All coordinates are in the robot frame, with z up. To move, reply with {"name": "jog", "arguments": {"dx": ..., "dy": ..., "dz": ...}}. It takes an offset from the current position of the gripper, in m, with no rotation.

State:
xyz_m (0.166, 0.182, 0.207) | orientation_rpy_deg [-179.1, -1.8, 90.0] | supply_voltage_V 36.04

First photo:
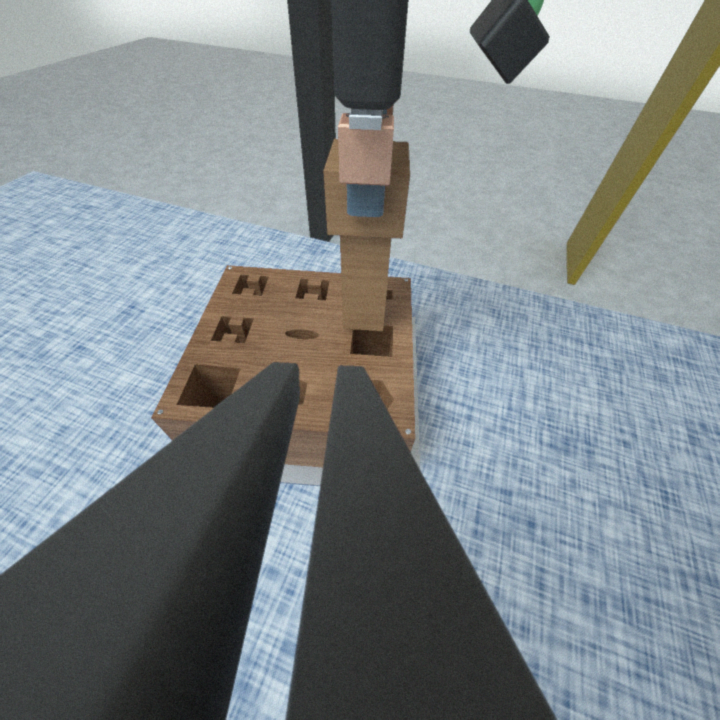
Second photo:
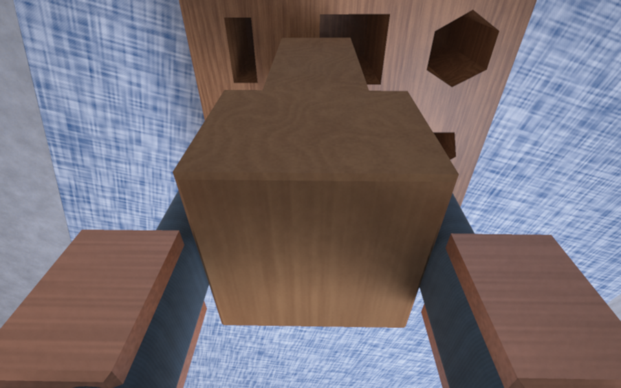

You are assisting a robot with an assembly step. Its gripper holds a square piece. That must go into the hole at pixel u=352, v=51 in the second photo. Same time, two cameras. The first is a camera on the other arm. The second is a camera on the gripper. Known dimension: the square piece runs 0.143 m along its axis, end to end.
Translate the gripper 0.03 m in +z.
{"name": "jog", "arguments": {"dx": 0.000, "dy": 0.000, "dz": 0.030}}
